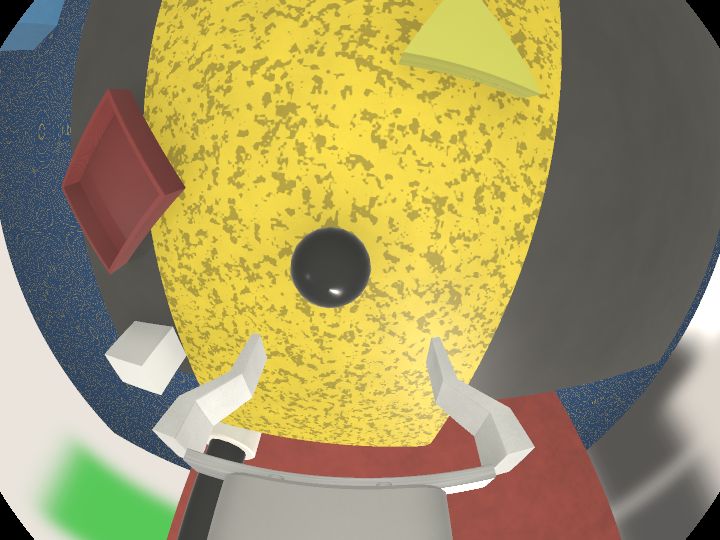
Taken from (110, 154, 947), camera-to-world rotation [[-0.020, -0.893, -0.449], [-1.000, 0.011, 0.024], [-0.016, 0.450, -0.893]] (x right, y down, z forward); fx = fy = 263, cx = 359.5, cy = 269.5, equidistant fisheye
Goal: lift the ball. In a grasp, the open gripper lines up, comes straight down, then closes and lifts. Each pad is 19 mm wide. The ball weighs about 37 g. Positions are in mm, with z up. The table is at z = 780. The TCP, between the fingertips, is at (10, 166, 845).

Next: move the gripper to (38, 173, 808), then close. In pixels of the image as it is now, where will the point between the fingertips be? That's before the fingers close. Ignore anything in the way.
(334, 272)

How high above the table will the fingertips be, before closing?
28 mm

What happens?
It's held firmly, and lifts cleanly.

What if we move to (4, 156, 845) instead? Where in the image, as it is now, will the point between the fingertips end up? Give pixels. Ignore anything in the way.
(363, 359)

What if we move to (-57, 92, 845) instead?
(452, 411)

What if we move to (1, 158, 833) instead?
(360, 348)

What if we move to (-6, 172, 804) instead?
(341, 326)
